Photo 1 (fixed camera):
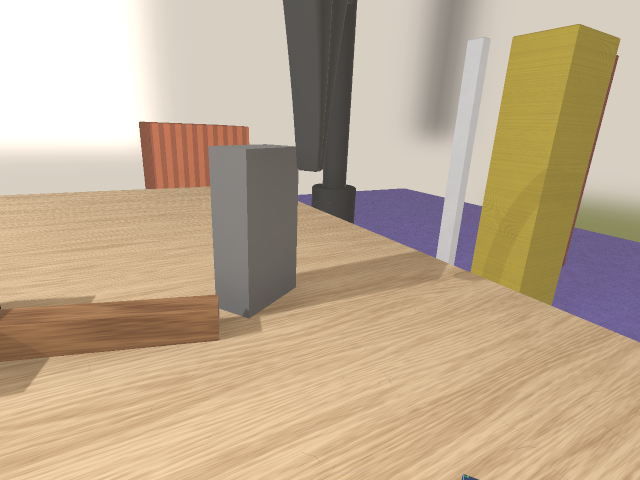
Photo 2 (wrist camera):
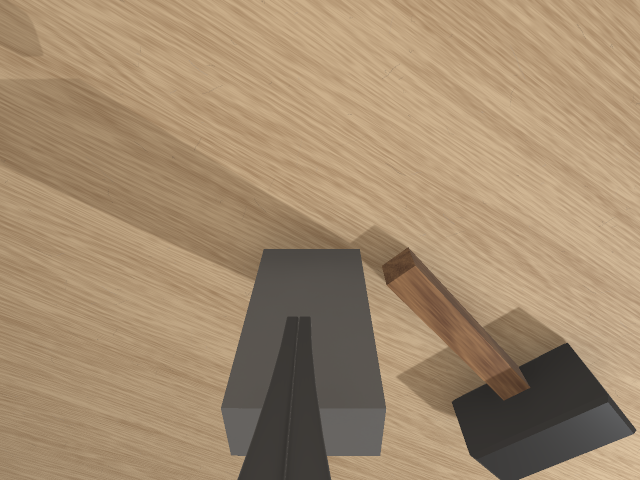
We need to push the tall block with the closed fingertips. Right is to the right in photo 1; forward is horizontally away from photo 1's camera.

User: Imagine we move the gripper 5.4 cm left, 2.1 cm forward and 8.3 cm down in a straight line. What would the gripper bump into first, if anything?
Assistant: The tall block
